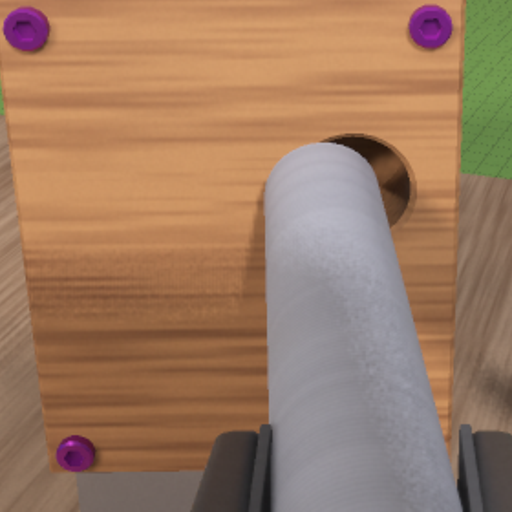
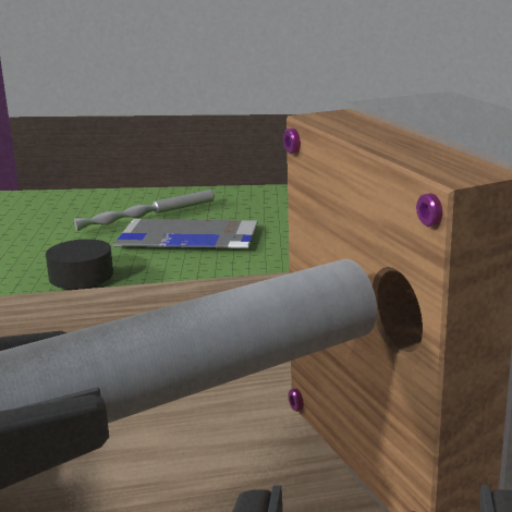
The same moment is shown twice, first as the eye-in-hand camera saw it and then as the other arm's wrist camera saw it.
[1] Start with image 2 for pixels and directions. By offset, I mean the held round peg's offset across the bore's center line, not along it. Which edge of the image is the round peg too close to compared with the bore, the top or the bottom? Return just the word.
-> top
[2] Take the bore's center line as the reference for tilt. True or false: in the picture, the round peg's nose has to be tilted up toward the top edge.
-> False
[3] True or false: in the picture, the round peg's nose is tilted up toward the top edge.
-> True
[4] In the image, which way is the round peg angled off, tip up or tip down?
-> Tip up
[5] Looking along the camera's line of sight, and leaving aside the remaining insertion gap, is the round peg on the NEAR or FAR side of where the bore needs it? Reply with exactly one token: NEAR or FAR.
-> FAR
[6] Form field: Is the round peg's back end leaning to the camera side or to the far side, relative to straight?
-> The back end leans 4° to the camera side.
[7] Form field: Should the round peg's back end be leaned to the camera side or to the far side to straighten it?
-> The back end should be leaned 4° to the far side.
